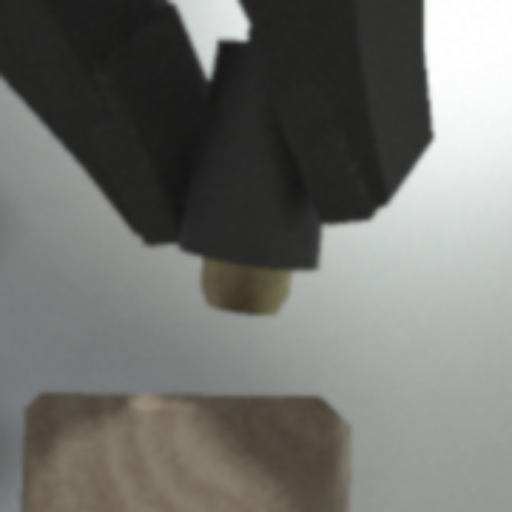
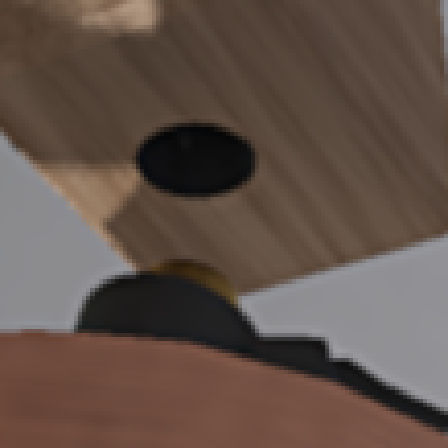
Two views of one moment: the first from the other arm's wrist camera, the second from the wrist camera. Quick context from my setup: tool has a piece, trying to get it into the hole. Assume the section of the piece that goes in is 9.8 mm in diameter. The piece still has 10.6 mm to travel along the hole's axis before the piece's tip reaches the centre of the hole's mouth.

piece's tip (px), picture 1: (241, 308)
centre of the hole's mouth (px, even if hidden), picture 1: (218, 404)
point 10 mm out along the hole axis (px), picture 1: (220, 310)
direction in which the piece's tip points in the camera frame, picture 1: [-0.14, 0.96, 0.25]
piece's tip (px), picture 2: (192, 294)
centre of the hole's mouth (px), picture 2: (195, 161)
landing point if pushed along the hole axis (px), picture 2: (194, 189)
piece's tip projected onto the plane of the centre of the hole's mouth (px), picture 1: (239, 406)
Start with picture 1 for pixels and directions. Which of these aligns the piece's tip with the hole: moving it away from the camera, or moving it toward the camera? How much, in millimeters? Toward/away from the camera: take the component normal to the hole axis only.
toward, 2.9 mm
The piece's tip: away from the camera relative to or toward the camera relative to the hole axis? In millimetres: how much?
away, 2.9 mm
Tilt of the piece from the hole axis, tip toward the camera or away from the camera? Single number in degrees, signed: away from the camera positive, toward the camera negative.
17
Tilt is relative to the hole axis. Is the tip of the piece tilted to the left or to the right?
The tip is tilted to the left.
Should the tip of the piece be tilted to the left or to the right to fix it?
The tip should be tilted to the right.
